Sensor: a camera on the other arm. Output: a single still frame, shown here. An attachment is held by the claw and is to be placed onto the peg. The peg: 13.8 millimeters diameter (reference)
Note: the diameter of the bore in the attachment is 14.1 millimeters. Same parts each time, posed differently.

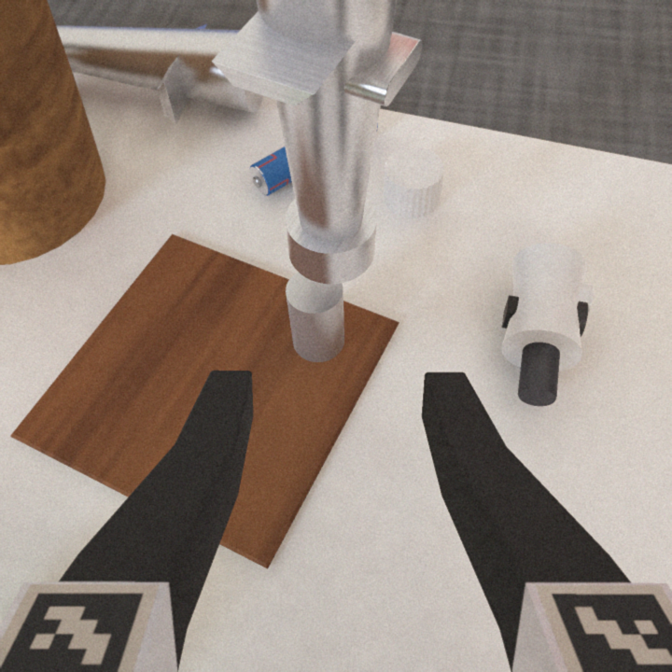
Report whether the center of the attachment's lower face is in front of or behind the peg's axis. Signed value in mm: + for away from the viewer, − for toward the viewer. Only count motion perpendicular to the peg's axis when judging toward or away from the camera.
+2.1

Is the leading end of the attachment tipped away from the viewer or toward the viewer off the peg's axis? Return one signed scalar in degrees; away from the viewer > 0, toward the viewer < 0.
0
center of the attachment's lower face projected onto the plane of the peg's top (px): (333, 281)
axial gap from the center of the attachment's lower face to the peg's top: 11.7 mm

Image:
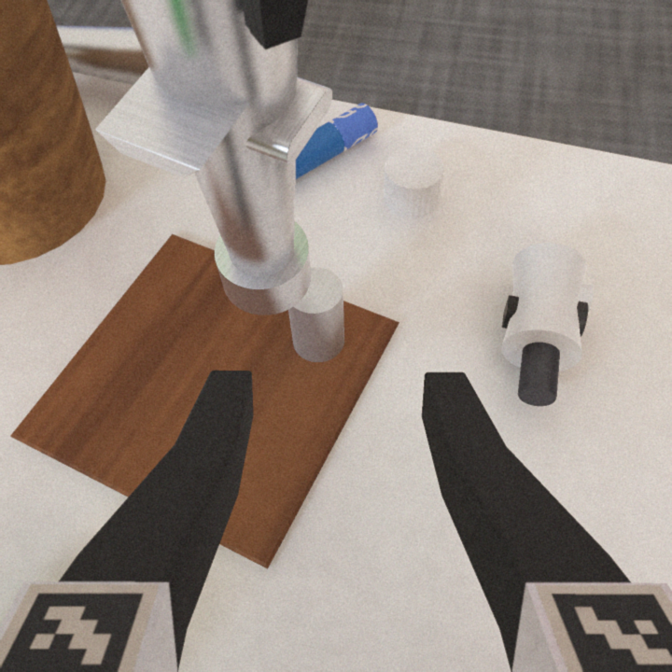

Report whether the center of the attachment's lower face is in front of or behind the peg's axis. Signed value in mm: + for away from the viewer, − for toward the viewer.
-4.0

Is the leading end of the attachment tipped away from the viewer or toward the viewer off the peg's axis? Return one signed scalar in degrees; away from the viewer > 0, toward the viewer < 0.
+5
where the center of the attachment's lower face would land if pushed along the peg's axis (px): (272, 308)
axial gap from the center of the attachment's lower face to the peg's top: 12.1 mm
